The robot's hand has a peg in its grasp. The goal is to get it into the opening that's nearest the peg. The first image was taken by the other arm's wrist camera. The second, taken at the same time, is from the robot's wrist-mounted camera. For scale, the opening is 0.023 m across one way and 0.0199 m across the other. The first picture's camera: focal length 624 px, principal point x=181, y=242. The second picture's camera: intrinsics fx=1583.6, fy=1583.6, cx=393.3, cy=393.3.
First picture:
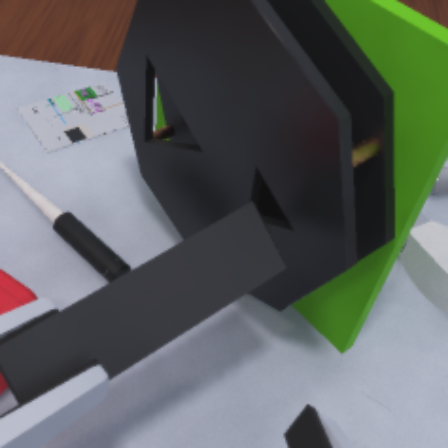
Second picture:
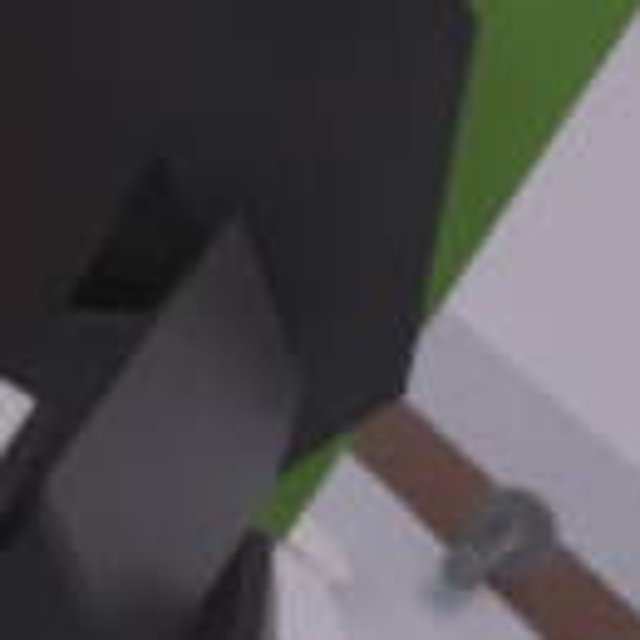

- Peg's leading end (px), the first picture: x=261, y=235
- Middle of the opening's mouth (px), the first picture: x=264, y=206
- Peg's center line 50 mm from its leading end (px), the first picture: x=121, y=319
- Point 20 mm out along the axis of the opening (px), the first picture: x=216, y=233
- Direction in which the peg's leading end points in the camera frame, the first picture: [0.82, -0.47, 0.34]
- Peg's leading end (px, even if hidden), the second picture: x=220, y=316
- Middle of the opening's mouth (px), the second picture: x=154, y=265
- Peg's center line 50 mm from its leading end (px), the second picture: x=128, y=475
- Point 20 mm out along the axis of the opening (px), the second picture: x=134, y=299
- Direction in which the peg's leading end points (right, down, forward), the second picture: [0.05, -0.32, 0.95]
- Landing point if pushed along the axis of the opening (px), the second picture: x=226, y=298
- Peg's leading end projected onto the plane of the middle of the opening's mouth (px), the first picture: x=285, y=221
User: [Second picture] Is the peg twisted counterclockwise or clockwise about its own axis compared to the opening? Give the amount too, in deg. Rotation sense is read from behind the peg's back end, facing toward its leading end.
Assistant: Clockwise, 7.7°
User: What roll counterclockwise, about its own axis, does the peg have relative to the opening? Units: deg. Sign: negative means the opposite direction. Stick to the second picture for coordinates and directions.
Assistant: -7.7
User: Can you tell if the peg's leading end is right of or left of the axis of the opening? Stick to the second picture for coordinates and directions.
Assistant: Right
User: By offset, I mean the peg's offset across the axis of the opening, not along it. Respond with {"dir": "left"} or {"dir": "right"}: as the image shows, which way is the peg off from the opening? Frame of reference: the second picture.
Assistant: {"dir": "right"}
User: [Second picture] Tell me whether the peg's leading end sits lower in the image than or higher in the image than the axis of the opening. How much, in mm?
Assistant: Lower, 4.1 mm
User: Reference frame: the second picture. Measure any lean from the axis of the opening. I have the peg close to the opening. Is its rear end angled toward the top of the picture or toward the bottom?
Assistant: Bottom
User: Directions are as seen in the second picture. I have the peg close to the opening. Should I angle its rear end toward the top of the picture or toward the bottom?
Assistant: Top
